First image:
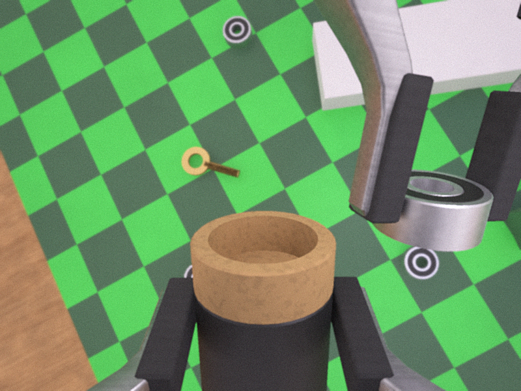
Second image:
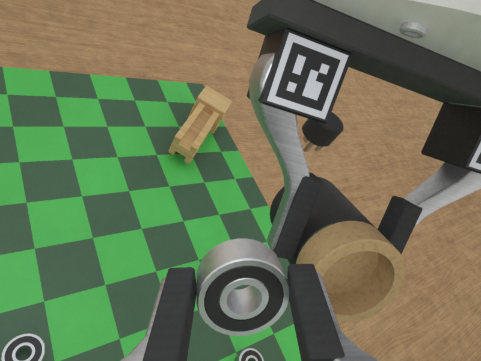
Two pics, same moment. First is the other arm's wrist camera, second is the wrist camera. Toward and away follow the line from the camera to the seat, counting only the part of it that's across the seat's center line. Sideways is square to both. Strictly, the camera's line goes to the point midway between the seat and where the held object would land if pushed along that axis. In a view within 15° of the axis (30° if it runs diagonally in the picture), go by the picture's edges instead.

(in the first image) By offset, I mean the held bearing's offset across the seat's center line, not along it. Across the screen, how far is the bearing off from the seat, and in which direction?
30.7 mm to the right
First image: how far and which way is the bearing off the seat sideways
30.7 mm right
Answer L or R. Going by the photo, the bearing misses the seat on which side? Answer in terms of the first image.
R
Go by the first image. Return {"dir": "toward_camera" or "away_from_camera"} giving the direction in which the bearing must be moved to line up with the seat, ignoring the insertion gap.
{"dir": "toward_camera"}
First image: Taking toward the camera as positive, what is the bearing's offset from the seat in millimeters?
-10.7 mm
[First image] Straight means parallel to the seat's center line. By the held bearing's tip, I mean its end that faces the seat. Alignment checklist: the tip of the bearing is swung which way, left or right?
left
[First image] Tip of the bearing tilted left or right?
Left
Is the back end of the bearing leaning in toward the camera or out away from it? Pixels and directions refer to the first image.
toward
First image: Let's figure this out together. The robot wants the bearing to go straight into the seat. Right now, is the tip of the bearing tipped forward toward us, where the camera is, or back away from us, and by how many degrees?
Back away from us, 2 degrees.
